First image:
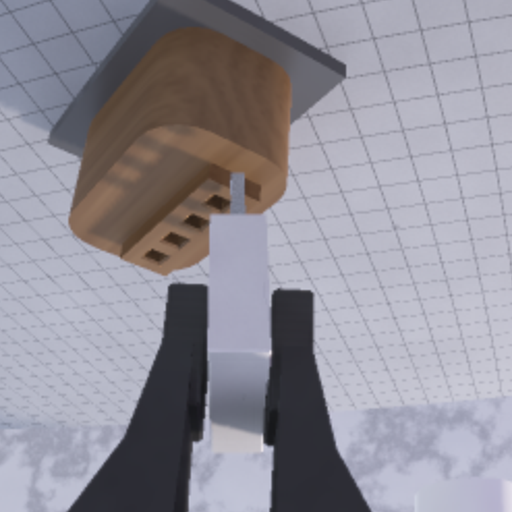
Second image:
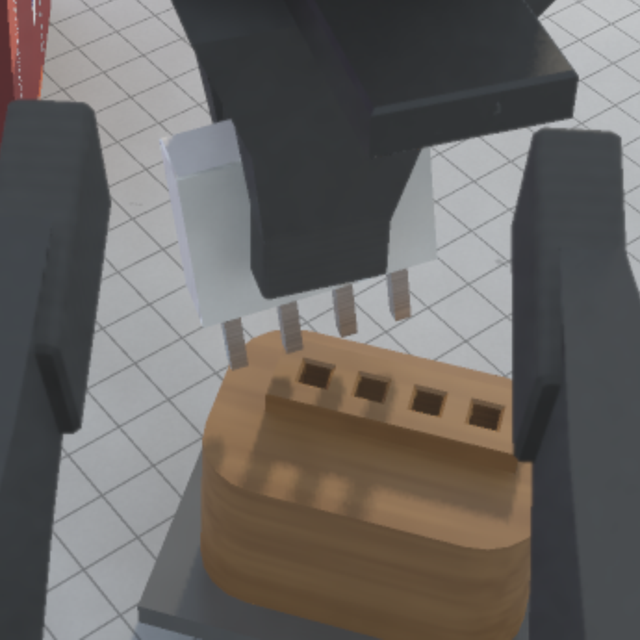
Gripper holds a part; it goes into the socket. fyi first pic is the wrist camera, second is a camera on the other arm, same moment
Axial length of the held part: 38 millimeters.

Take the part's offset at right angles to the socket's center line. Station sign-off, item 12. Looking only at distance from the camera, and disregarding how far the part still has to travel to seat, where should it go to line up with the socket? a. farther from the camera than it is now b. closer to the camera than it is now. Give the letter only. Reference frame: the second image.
b
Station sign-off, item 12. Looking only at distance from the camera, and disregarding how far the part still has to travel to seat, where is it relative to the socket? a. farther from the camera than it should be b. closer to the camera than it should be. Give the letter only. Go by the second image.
a
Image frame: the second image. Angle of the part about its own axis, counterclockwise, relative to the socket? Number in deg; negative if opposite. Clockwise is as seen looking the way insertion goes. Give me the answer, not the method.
33
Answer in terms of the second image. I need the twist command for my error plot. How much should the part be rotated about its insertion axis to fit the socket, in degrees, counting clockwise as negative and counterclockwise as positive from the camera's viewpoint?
-33°
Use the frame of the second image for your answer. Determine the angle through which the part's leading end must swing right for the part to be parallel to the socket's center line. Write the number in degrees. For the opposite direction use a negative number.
-8
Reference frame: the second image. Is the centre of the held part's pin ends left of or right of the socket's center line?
Left
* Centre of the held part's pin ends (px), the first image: (236, 223)
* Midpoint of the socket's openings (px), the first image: (185, 232)
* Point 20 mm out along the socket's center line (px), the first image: (173, 323)
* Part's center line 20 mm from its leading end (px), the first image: (237, 312)
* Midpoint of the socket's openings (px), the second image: (399, 394)
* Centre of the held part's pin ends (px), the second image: (319, 337)
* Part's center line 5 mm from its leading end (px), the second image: (316, 312)
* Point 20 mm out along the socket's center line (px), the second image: (412, 292)
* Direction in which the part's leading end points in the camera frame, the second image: [0.10, 0.79, 0.60]
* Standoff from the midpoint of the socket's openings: 3 mm
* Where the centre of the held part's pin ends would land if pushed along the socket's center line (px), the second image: (318, 351)
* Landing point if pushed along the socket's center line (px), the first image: (238, 211)
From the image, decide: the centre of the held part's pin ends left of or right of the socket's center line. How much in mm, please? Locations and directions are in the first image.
Right, 10 mm
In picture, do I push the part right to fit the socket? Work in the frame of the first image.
No
